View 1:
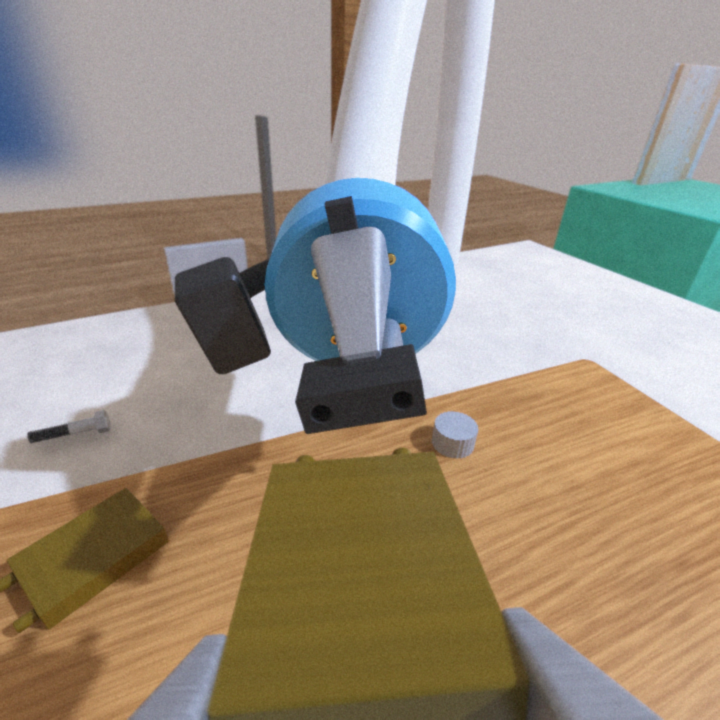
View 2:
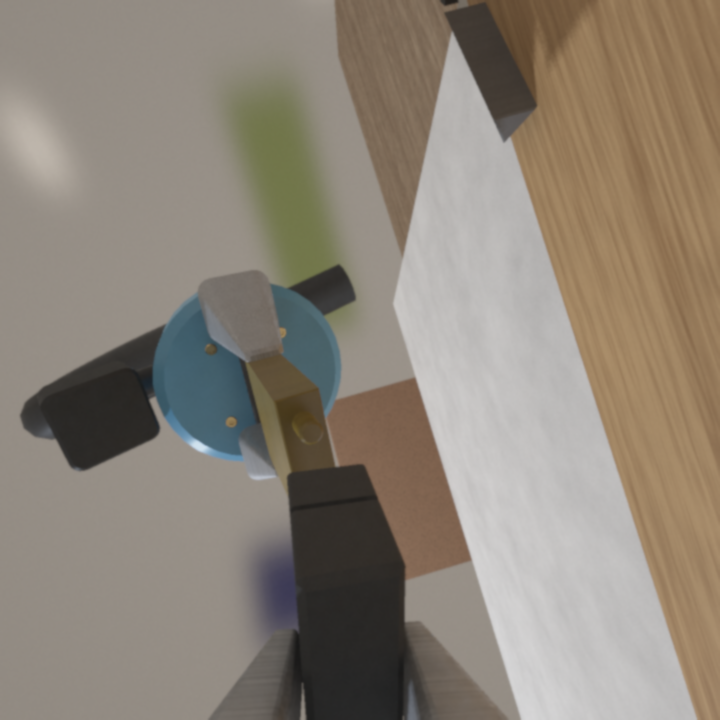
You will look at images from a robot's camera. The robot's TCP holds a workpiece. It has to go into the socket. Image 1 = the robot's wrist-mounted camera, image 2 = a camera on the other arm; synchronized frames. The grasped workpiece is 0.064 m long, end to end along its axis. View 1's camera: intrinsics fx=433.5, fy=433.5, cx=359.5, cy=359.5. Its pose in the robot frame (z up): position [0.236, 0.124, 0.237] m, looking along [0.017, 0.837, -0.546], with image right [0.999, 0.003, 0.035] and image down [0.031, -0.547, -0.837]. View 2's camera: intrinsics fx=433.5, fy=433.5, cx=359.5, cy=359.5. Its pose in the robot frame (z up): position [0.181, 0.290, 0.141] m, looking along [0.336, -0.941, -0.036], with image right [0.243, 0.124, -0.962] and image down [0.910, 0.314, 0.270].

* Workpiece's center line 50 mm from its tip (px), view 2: [280, 415]

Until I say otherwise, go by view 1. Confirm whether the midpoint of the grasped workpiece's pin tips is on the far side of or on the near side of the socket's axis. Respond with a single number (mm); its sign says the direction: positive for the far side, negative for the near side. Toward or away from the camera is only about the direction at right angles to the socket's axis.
+1.8

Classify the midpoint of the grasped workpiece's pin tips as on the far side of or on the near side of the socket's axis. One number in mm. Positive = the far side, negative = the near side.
+1.8
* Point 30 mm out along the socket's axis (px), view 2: [314, 473]
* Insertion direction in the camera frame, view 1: [0.00, -0.48, 0.88]
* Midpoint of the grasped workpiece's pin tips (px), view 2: [323, 483]
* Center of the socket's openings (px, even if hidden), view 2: [331, 561]
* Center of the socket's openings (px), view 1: [361, 407]
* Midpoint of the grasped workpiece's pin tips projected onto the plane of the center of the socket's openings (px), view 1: [354, 412]
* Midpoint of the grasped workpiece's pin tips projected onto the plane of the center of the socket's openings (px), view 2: [338, 549]
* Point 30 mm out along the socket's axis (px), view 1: [361, 478]

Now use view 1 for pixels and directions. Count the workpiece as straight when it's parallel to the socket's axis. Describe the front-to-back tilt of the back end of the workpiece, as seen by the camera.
Leaning toward the camera

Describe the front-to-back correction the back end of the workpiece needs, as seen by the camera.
Leaning away from the camera
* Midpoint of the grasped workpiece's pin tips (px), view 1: [353, 459]
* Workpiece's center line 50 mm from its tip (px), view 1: [365, 629]

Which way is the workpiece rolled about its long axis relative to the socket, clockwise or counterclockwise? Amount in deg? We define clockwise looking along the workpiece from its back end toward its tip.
Clockwise, 8°

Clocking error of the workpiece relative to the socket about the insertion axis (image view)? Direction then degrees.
CW 8 deg
